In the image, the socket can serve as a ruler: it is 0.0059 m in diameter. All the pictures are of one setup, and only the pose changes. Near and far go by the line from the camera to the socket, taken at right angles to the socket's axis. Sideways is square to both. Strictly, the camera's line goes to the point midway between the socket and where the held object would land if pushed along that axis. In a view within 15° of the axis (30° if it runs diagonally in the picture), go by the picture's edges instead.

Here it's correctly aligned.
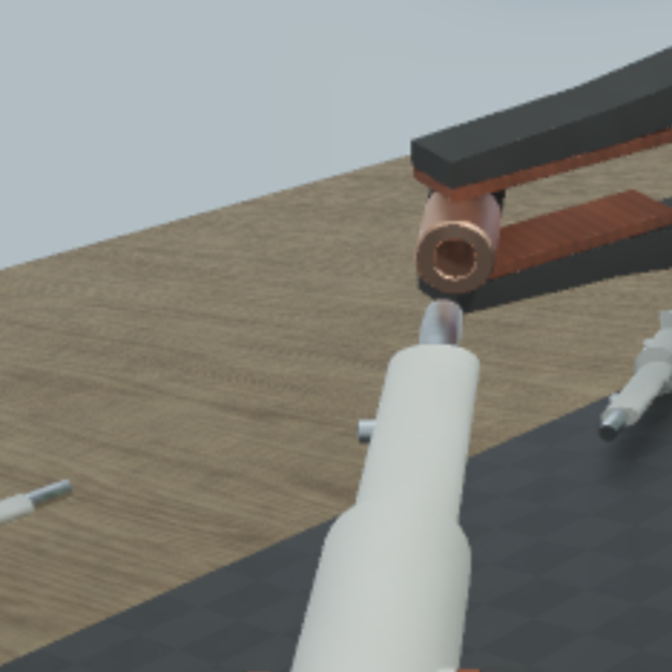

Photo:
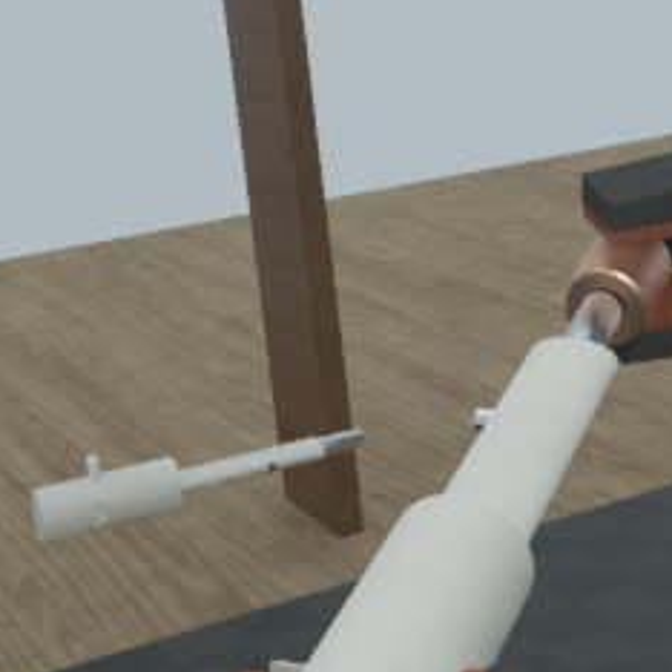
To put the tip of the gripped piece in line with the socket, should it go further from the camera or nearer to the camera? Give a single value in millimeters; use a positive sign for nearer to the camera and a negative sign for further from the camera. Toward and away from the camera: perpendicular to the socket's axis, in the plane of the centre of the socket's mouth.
-1.3
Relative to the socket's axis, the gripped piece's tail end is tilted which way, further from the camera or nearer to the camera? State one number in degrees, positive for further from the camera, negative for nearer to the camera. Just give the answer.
0
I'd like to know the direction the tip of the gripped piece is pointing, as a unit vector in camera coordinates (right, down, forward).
[0.24, -0.36, 0.90]
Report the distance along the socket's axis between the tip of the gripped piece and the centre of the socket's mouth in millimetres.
2.3 mm

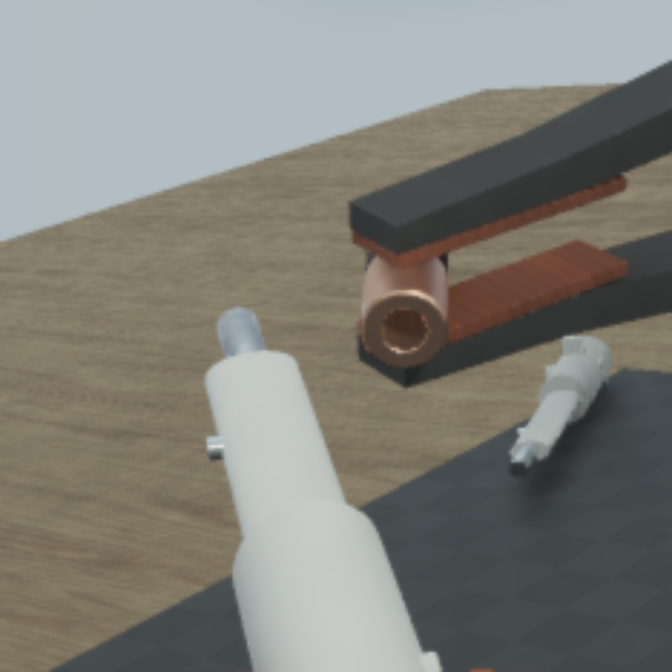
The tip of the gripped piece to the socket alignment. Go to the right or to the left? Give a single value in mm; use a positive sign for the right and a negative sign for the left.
21.0
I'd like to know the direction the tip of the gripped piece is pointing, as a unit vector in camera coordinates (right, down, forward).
[-0.33, -0.34, 0.88]
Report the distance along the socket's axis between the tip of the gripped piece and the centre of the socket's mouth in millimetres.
0.7 mm
